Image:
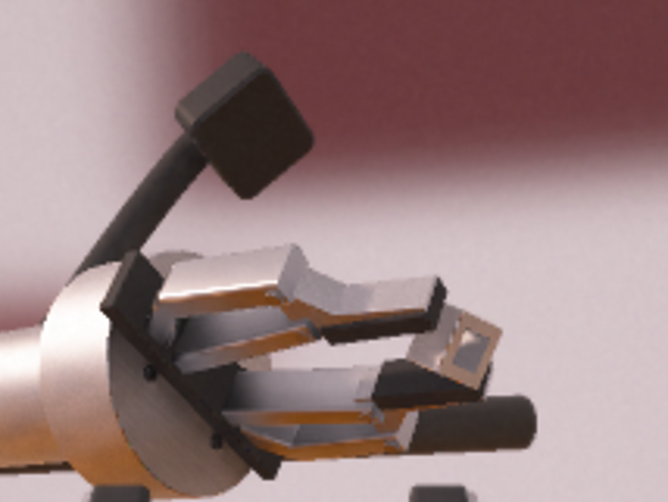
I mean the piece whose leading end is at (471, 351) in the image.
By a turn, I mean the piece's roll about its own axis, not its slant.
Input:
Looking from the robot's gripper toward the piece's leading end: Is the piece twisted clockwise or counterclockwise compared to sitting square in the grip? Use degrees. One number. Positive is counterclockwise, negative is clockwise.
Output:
-24

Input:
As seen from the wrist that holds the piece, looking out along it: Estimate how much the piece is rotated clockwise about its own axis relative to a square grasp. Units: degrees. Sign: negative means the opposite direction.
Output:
24

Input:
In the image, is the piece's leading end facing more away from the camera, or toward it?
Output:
Toward
